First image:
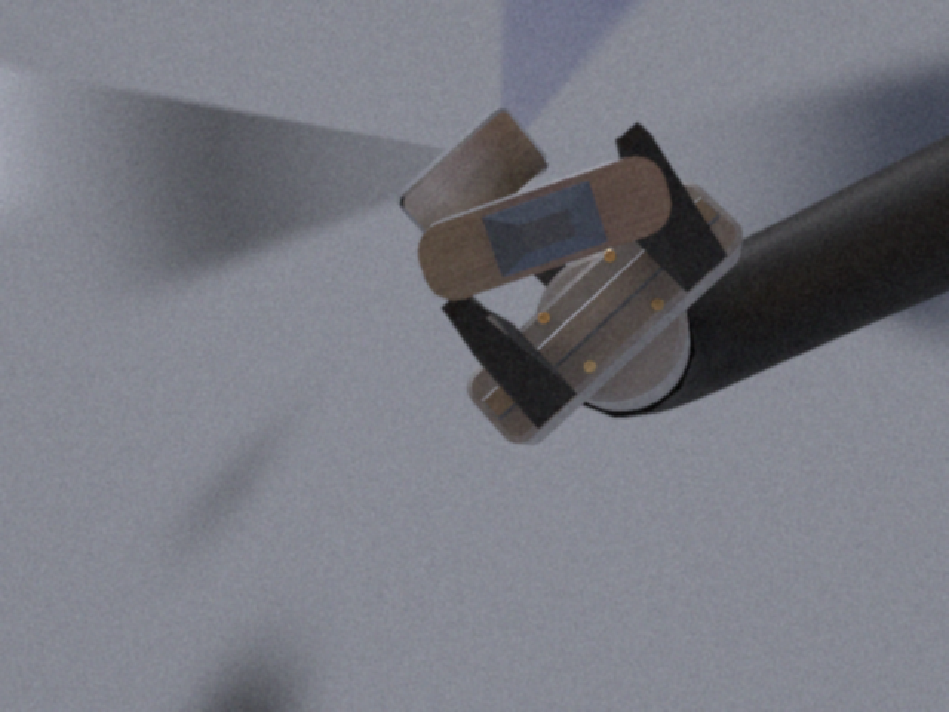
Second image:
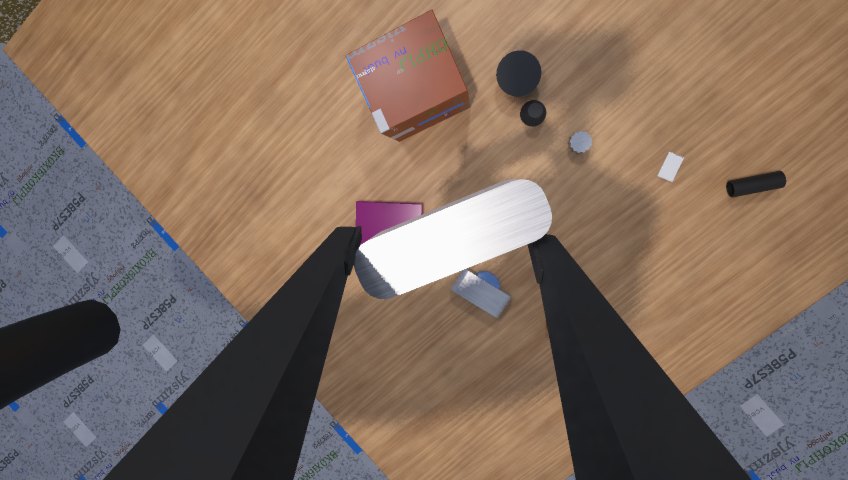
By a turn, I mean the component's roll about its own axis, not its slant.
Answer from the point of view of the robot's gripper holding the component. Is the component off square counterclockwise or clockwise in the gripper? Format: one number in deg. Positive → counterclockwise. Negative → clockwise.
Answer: +25

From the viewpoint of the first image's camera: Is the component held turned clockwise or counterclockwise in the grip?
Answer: clockwise

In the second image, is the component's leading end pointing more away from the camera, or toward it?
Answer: away

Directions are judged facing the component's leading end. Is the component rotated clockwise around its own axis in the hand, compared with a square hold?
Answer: yes
